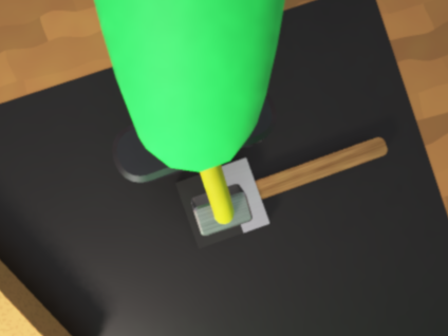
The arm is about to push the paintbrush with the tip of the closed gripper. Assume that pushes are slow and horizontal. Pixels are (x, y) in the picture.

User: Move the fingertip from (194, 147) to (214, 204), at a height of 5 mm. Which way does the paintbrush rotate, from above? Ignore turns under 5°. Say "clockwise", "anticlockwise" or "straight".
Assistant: anticlockwise
